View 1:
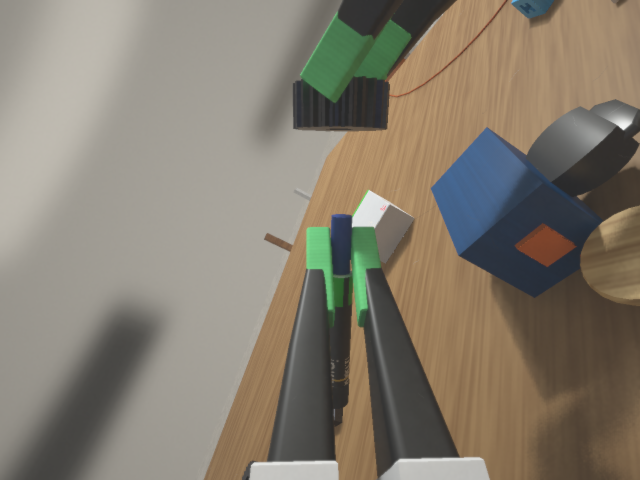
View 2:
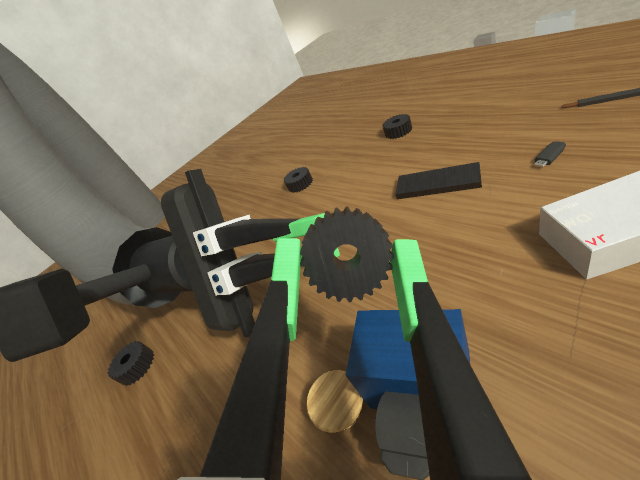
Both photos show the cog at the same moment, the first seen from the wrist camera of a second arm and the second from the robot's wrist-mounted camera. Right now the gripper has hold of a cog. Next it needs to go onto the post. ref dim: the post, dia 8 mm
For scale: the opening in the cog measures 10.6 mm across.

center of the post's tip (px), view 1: (341, 215)
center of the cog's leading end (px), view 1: (339, 129)
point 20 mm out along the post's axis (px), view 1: (343, 161)
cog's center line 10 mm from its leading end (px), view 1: (340, 101)
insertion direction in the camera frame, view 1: [-0.02, 0.97, 0.25]
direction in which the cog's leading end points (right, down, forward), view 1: [-0.01, 0.96, 0.27]
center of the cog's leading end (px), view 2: (344, 248)
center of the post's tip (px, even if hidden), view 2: (320, 243)
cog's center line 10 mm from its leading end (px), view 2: (345, 254)
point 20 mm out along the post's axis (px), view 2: (319, 251)
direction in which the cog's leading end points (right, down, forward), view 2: [0.04, -0.20, 0.98]
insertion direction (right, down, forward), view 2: [0.01, -0.20, 0.98]
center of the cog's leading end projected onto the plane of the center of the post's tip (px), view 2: (340, 235)
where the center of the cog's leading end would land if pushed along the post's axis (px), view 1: (337, 210)

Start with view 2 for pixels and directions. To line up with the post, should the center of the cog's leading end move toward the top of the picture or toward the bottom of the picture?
down

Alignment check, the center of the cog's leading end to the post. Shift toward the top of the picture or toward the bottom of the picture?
down

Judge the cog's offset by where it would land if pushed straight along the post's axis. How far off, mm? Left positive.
-11 mm

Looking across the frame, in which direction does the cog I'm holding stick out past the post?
To the right.

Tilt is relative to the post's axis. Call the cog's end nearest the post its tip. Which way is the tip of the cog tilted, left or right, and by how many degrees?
Right, 2 degrees

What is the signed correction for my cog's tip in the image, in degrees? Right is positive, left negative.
-2°
